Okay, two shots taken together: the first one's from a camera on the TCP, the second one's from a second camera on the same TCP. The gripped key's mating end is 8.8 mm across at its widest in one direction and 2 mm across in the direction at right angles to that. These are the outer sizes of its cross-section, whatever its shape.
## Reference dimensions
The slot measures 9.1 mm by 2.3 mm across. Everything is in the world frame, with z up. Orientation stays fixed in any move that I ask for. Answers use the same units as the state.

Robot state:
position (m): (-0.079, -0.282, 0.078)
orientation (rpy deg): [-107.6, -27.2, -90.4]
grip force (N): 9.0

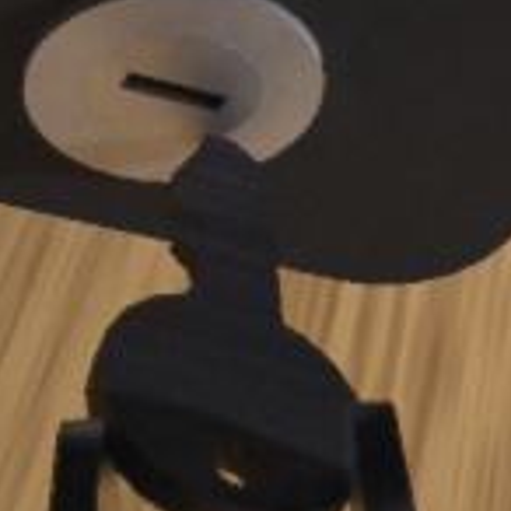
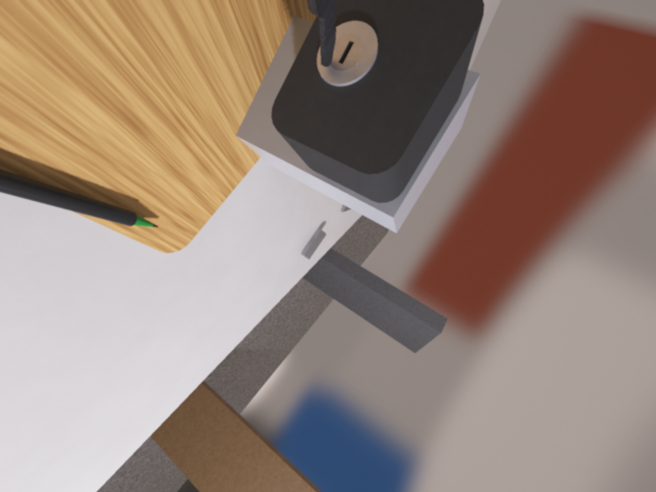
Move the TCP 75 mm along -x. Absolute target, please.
(-0.154, -0.282, 0.078)
